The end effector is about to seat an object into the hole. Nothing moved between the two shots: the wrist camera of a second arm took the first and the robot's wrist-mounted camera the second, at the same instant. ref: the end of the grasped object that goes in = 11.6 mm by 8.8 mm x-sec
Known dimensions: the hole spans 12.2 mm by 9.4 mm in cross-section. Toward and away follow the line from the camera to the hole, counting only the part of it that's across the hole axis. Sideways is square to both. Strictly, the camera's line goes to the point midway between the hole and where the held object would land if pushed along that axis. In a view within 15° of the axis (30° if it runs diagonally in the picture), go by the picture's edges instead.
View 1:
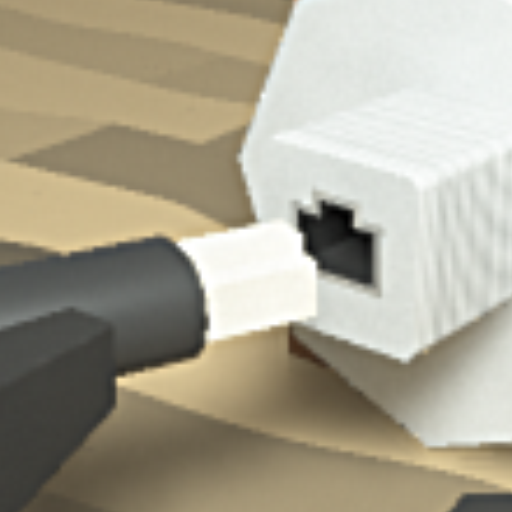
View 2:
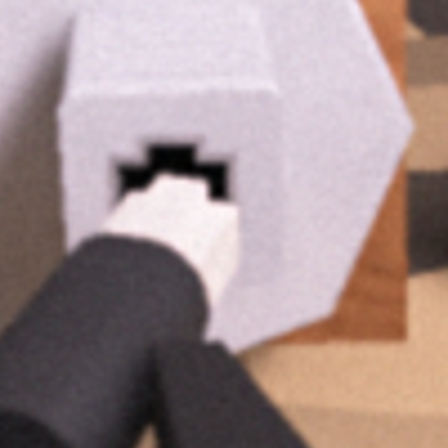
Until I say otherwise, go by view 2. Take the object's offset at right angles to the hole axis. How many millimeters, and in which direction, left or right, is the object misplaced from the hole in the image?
1 mm, right

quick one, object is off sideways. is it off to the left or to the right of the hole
to the right

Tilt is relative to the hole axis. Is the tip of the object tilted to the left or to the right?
The tip is tilted to the right.
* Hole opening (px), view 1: (335, 248)
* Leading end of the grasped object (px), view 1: (292, 270)
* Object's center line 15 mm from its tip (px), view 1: (179, 295)
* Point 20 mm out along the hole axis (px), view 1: (227, 298)
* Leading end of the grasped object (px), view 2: (185, 226)
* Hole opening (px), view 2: (173, 191)
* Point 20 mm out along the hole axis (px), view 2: (178, 277)
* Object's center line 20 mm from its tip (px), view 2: (119, 318)
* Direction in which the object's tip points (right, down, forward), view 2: [0.41, -0.26, 0.88]
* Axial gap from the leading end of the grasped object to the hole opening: 10 mm
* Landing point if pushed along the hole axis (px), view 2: (182, 188)
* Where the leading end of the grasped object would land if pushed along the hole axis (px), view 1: (342, 247)

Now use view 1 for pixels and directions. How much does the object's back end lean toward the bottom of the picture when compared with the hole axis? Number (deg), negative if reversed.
-11
